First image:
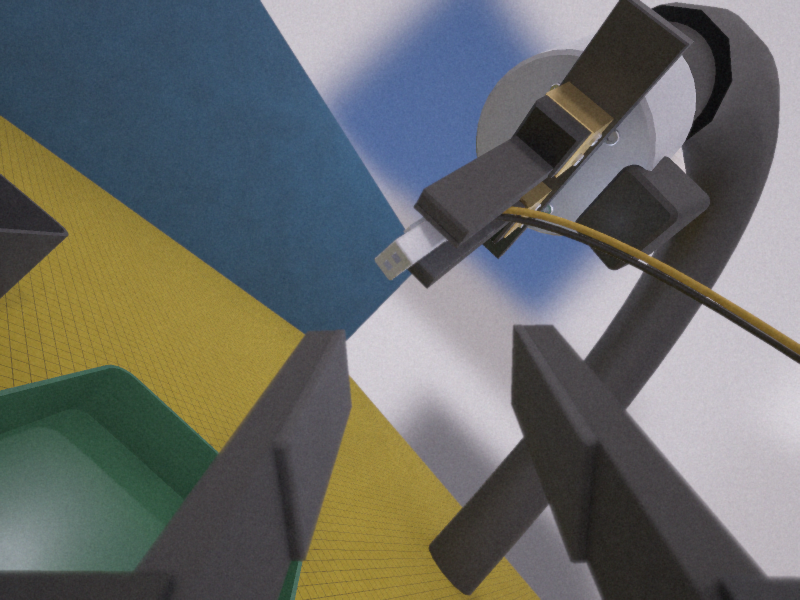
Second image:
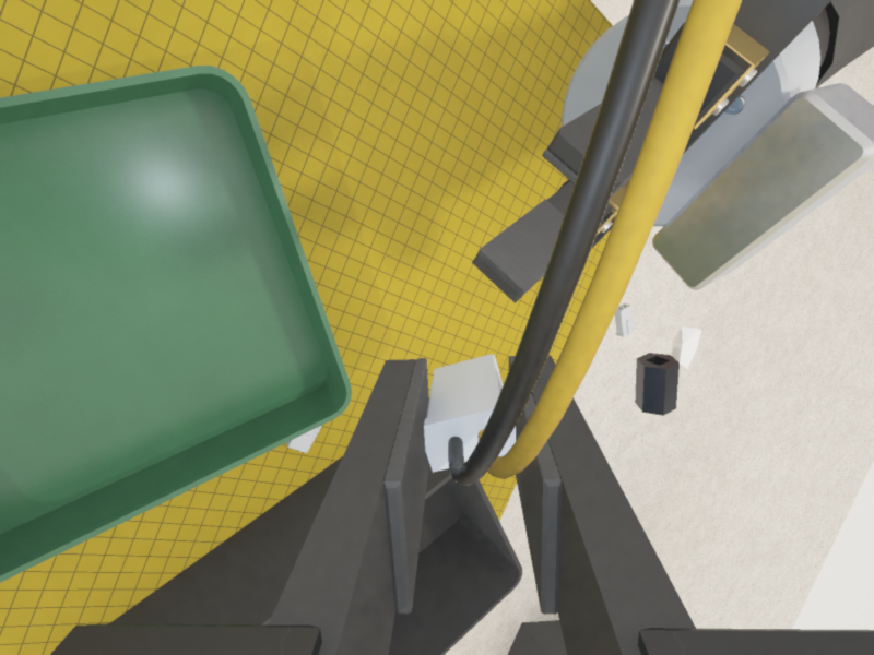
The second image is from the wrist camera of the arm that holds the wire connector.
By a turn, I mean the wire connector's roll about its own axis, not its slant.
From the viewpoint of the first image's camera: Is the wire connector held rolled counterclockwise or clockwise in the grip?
Clockwise

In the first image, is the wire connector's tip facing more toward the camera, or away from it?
Toward

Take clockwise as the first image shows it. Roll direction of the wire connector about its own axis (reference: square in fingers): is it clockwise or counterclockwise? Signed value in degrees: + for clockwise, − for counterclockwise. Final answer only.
14

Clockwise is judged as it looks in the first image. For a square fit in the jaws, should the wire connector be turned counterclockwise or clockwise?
Counterclockwise

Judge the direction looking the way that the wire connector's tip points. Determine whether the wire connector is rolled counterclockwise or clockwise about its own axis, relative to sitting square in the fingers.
Counterclockwise
